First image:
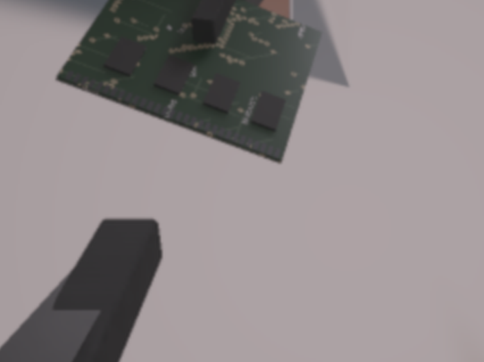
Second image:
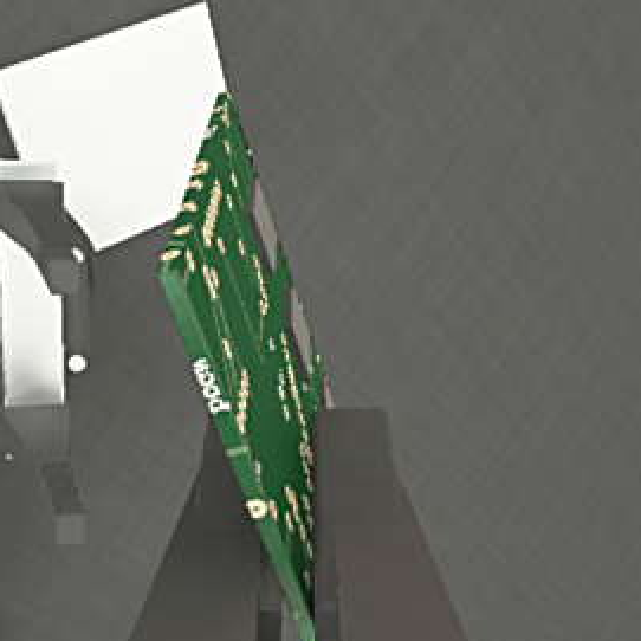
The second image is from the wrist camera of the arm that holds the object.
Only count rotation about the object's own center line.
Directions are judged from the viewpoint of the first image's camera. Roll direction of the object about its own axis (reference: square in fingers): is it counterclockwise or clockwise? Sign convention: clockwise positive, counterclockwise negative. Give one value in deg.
17
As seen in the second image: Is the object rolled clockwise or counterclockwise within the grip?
counterclockwise
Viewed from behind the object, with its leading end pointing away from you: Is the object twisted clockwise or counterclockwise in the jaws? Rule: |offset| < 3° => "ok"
counterclockwise
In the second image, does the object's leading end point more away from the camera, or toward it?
away
